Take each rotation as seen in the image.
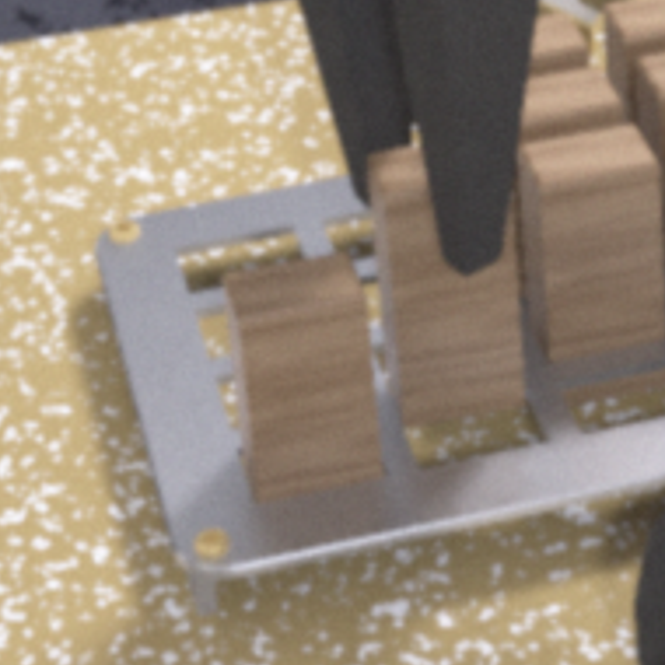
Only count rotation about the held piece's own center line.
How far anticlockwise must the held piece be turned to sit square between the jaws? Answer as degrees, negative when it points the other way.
24
